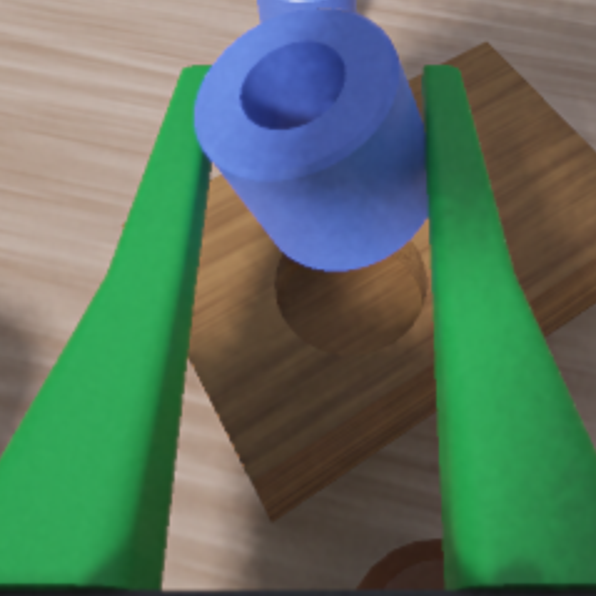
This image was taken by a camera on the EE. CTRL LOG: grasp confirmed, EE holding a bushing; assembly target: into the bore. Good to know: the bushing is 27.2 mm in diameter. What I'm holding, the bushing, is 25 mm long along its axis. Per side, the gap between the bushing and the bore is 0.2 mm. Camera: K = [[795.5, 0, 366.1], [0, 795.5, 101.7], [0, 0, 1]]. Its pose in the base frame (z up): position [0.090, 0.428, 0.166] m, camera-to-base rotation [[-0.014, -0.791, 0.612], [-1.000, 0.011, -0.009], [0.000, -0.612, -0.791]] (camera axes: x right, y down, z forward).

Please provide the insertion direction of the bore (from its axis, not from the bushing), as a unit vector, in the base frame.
[0.00, 0.00, -1.00]
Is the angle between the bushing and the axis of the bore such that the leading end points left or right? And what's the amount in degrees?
15° right
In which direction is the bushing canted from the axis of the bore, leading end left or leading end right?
right
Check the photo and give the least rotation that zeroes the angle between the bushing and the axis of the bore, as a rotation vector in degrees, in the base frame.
[15, 0, 0]
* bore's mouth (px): (351, 280)
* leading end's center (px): (348, 186)
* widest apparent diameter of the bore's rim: 152 px
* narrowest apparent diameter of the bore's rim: 141 px
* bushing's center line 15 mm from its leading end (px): (317, 129)
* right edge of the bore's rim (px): (426, 277)
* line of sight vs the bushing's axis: 36°
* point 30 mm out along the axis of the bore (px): (347, 193)
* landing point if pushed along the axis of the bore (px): (351, 280)
